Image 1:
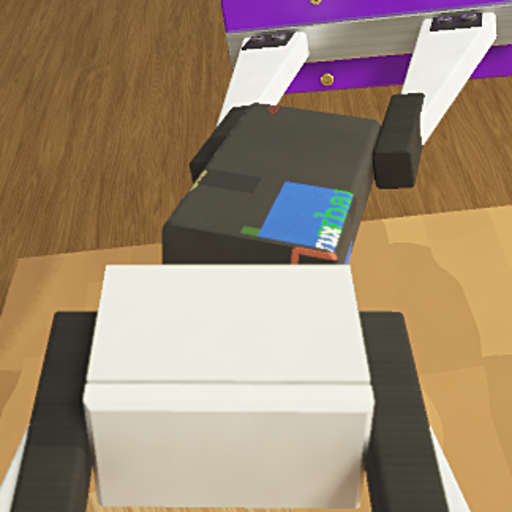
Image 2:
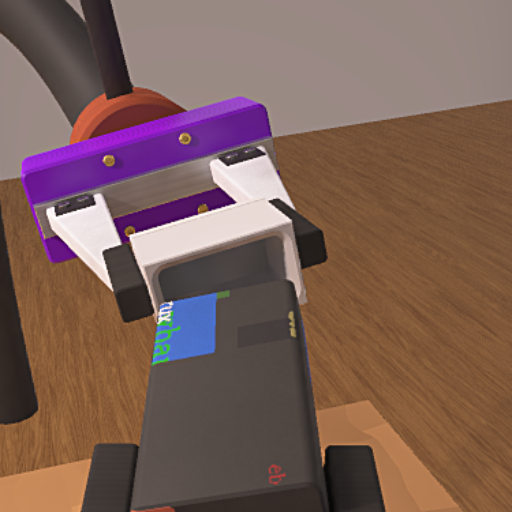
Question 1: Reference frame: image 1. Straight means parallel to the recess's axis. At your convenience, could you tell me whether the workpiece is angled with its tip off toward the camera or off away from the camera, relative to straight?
Toward
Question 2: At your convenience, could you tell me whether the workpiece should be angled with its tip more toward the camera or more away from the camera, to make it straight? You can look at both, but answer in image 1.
Away
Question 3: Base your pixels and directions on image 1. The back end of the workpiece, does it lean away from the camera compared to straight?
Yes
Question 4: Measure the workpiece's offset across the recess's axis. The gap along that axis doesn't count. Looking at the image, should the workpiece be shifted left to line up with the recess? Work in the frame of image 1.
Yes
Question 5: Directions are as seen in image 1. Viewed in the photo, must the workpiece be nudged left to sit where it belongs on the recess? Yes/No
Yes
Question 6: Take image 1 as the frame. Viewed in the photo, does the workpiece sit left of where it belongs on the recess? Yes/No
No
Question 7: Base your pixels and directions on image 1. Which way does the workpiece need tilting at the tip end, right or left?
Right
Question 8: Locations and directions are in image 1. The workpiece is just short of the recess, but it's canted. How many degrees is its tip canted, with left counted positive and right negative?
+16°
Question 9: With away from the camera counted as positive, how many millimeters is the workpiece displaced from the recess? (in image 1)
3.4 mm
